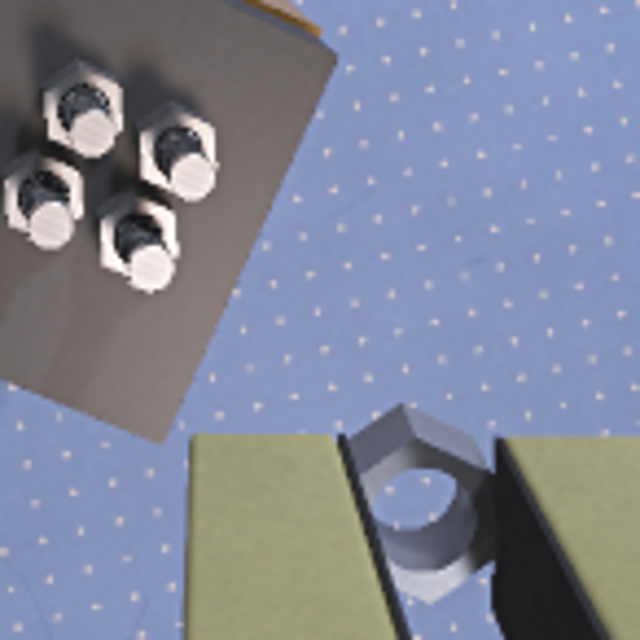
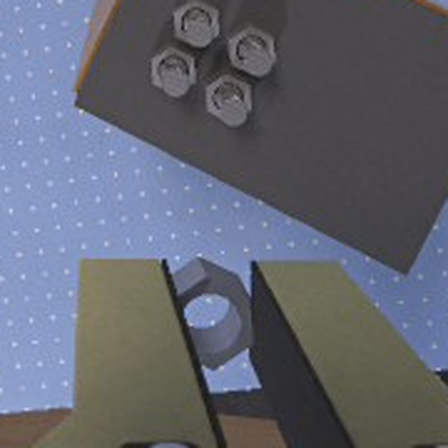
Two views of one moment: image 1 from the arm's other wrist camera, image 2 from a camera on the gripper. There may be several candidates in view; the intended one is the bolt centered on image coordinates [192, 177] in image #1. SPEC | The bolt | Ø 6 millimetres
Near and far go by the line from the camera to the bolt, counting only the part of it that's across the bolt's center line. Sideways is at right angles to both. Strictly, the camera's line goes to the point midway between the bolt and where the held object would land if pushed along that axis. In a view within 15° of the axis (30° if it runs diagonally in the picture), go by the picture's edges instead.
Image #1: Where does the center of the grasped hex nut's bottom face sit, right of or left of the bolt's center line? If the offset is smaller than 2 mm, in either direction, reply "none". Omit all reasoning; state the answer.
right
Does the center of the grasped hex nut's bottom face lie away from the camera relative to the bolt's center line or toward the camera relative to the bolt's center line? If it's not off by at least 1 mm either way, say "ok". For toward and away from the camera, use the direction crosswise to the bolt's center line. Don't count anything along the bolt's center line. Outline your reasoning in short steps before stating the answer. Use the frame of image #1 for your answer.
Image #1: leading end at (407,479), bolt at (192,177)
Image #2: leading end at (201,299), bolt at (175,83)
Let g be the gap along the axis, d the offset away from image #1's camera, and s the offset to the right in image #1
s ≈ 2.7 mm
In image #1 it looks 24.5 mm out along the axis: 0.36 g + 0.93 d - 0.02 s = 24.5
In image #2 it looks 25.5 mm out along the axis: 0.28 g - 0.9 d + 0.34 s = 25.5
Solving: g = 76.9 mm, d = -3.4 mm
Answer: toward
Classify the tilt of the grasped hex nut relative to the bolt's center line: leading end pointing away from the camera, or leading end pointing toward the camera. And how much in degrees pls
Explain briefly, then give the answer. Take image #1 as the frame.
Leading end at (407,479)
10 mm back along its center line: (440,565)
If it were straight, that would be at (460,564)
The difference has a component of 9.9 px toward the camera
At about 15.23 px/mm, that's 9.9 / 15.23 = 0.7 mm
Its back end leans asin(0.7 / 10) = 4° that way, so its leading end points away from the camera
Answer: away, 4°
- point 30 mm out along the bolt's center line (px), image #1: (247,274)
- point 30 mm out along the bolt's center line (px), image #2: (183,132)
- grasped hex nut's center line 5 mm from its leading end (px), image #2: (210,323)
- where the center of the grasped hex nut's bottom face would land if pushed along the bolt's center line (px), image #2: (172,102)
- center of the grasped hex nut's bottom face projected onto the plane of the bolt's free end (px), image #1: (197,143)
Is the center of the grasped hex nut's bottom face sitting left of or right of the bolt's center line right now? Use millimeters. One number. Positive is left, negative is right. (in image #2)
1.3
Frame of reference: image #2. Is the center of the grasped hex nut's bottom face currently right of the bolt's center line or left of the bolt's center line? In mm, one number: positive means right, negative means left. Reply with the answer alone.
-1.3
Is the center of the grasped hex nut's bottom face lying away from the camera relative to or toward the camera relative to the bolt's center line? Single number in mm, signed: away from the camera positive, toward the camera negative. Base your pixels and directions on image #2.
4.0
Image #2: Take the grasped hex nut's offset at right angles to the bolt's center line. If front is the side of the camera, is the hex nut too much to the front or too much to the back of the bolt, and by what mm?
Too much to the back, 4.0 mm.
